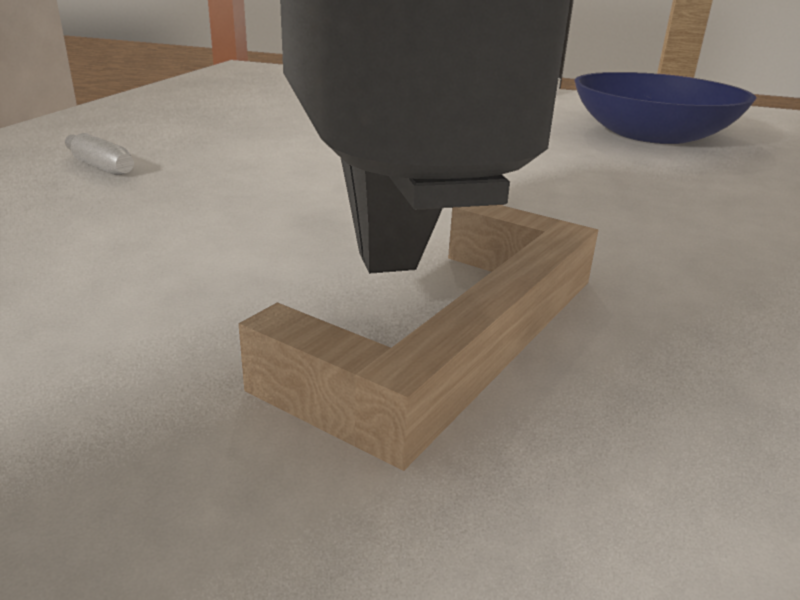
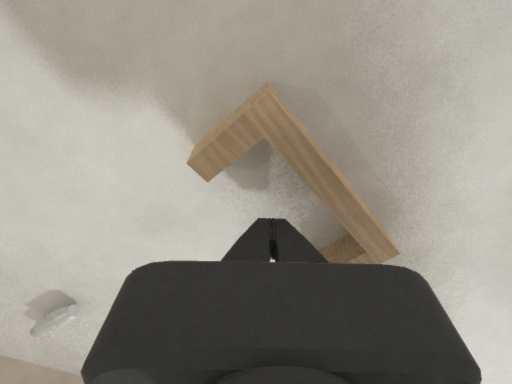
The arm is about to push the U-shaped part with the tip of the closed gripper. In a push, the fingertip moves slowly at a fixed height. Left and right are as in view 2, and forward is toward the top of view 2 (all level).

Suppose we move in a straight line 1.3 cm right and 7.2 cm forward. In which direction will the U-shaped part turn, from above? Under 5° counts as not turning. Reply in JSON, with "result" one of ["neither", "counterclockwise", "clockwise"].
{"result": "clockwise"}

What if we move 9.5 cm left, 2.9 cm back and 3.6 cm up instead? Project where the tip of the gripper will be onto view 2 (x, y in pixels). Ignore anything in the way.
(97, 310)
